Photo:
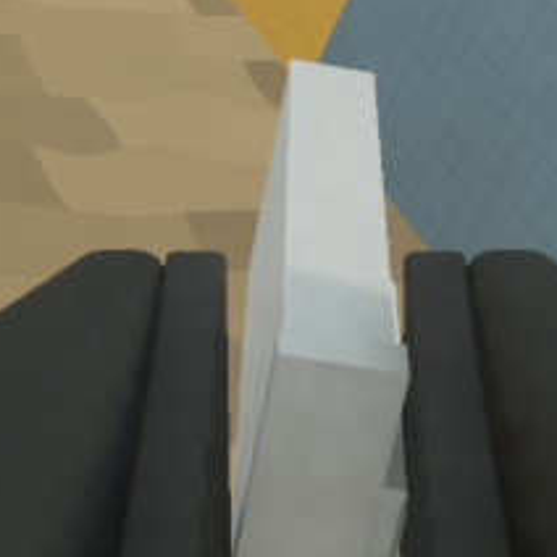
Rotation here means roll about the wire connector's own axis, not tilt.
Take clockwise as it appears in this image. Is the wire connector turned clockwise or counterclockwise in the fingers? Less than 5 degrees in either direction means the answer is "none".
Clockwise
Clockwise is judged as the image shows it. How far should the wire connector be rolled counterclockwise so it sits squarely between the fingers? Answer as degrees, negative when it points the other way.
11
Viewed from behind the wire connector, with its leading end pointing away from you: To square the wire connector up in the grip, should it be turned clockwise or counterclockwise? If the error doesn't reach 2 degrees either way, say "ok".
Counterclockwise
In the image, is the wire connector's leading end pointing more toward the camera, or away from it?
Away
